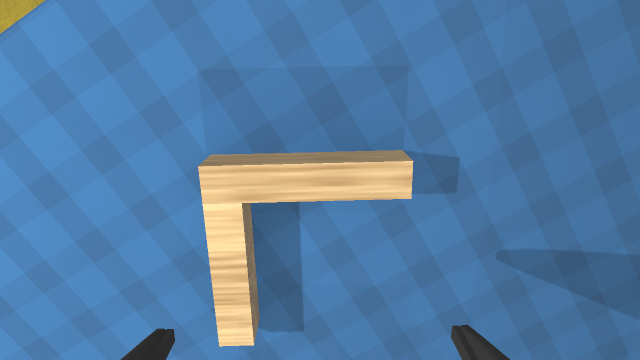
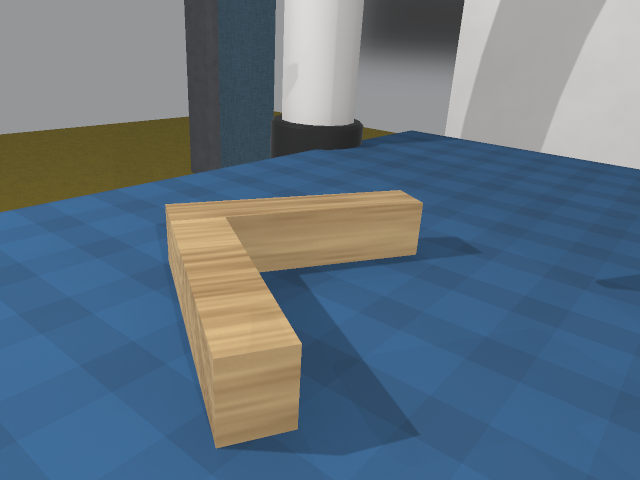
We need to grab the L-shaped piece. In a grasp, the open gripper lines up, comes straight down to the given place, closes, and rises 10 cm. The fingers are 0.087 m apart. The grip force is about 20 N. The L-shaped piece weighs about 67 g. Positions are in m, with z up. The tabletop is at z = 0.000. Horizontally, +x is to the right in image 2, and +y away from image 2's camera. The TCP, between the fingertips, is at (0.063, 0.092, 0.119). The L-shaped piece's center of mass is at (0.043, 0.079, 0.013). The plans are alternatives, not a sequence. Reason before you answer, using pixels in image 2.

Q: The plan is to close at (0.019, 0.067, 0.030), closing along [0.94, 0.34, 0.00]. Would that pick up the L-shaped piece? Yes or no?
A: Open fingertips: (66, 235) and (317, 218)
Their height above the table: 0.030 m
Way in: clear.
Between the pads: nothing. They close 0.004 m short of it.
Answer: No

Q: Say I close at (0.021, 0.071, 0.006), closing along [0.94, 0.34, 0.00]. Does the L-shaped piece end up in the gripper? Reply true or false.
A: Open fingertips: (85, 293) and (318, 269)
Their height above the table: 0.006 m
Way in: clear.
The fingers overlap it by 0.020 m from their tips.
Width at the pads: 0.020 m
Once gripped, the pads press on it head-on.
Weight: about 67 g
Center of mass: (270, 258), 0.025 m horizontally from the middle of where it's gripped
The pads can hold that.
Answer: true

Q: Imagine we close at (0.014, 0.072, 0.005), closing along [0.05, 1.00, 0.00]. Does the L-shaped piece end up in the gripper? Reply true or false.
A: Open fingertips: (152, 346) and (220, 239)
Their height above the table: 0.005 m
Way in: clear.
The fingers overlap it by 0.021 m from their tips.
They meet a corner or a slope.
That's too steep for friction to hold.
Answer: false
